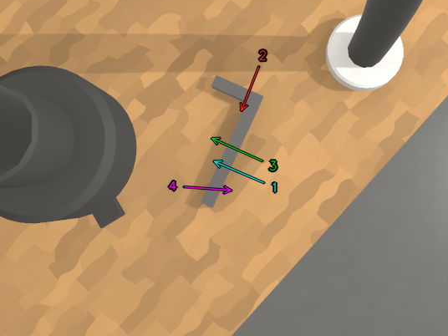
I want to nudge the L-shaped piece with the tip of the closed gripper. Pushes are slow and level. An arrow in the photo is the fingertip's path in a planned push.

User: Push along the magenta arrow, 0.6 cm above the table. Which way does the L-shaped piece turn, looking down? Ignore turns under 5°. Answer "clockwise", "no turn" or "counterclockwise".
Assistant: counterclockwise
